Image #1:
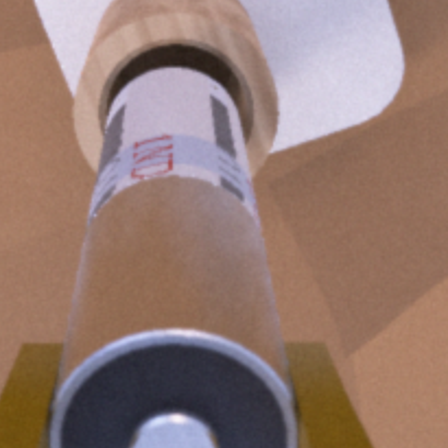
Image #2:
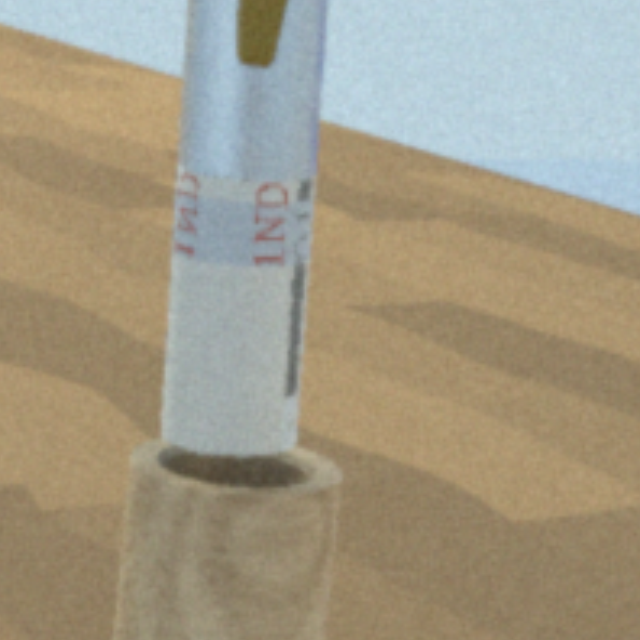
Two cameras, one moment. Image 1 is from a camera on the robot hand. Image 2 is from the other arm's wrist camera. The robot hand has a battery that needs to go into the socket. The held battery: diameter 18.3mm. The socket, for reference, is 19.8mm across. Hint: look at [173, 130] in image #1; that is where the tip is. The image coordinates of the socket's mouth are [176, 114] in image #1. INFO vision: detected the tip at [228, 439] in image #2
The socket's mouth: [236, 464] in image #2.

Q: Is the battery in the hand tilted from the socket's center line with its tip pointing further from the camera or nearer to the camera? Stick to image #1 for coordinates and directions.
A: Nearer

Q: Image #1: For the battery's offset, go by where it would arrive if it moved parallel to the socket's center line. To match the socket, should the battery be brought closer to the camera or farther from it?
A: Closer

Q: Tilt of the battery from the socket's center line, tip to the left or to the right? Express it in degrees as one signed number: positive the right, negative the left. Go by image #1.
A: 0
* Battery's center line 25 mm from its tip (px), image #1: [173, 208]
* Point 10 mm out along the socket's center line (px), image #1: [176, 137]
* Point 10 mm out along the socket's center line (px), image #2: [243, 392]
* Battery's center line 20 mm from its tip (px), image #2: [238, 294]
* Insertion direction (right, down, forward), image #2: [-0.11, 0.97, 0.21]
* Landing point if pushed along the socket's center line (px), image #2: [226, 463]
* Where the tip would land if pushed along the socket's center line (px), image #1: [173, 123]

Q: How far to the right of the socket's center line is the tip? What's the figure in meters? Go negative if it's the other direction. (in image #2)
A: -0.0014

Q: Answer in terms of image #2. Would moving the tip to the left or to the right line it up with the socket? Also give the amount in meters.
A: 0.0014 m right

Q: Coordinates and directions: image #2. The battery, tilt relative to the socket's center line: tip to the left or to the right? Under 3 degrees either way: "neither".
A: neither

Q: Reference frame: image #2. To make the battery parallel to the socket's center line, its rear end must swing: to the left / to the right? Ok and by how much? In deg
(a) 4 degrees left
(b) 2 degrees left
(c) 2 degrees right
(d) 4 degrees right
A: c
